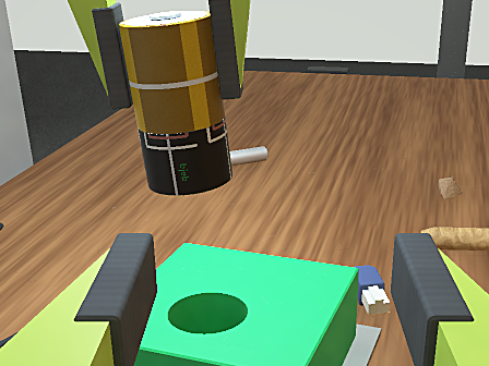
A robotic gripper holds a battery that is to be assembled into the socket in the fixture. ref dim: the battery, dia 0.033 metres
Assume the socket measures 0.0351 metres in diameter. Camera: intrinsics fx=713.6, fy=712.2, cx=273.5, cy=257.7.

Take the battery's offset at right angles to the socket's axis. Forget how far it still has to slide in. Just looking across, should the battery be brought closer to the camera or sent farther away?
farther away
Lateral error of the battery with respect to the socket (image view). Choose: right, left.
Left
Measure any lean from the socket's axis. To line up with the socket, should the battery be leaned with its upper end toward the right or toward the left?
Its upper end should be leaned toward the right.
